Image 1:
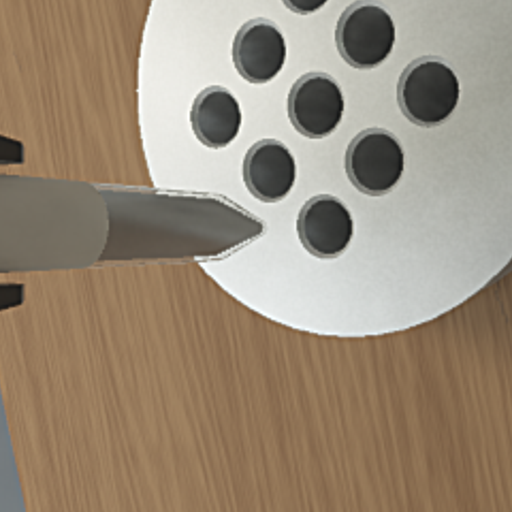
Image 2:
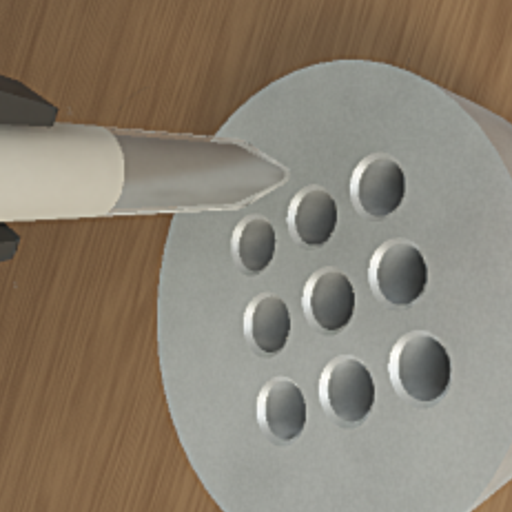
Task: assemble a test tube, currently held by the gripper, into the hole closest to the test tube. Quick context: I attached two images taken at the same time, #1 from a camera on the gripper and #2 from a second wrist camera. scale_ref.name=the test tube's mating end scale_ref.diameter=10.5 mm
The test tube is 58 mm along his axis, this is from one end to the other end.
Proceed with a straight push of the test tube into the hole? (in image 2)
No. Tilt the test tube's back end 6° up in the image and 4° away from the camera, pivoting on its tip. Move the test tube 1 mm up in the image and 2 mm toward the camera. Then guide it straight in.
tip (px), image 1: [261, 228]
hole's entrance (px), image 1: [325, 227]
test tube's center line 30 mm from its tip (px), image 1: [66, 224]
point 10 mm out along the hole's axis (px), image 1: [295, 230]
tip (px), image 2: [283, 174]
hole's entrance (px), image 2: [377, 186]
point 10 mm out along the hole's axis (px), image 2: [340, 180]
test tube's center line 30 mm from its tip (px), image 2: [81, 171]
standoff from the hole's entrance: 21 mm
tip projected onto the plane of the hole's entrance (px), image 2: [369, 188]
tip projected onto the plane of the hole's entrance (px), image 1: [331, 221]
